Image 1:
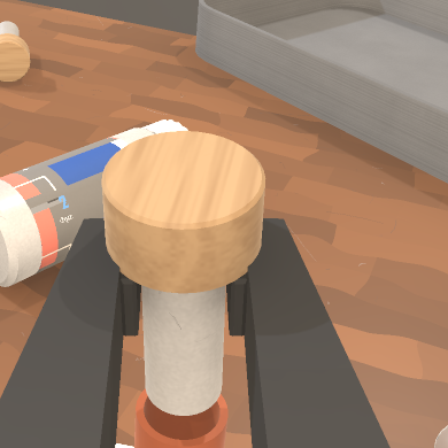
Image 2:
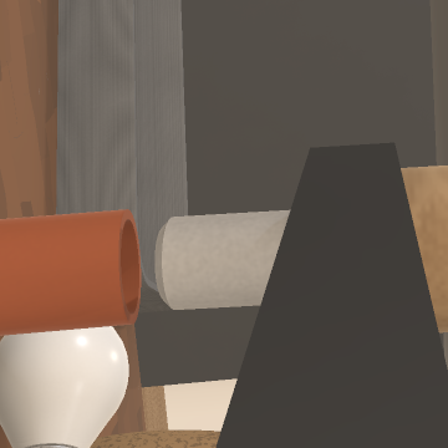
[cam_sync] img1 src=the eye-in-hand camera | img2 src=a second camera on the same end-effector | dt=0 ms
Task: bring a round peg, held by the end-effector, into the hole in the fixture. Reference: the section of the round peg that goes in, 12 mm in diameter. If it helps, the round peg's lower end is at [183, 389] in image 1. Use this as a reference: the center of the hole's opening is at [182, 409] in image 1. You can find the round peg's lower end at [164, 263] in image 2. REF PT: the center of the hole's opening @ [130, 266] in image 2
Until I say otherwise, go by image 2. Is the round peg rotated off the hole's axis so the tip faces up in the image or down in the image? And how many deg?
1 degree up
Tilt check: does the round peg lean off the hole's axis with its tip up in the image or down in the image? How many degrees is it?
1 degree up
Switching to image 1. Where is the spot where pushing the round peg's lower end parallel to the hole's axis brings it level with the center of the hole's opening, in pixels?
[182, 409]
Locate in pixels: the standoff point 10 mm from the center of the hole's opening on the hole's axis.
[185, 362]
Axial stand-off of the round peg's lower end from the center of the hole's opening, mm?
4.4 mm
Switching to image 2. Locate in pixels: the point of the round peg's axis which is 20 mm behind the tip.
[317, 254]
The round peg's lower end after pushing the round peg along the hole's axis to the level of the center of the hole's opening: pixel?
[130, 266]
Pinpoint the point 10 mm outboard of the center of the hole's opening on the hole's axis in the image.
[208, 259]
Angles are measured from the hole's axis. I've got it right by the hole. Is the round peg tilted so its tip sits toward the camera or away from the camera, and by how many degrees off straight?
Tip away from the camera, 7°
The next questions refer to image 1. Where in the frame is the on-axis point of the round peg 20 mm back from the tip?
[183, 296]
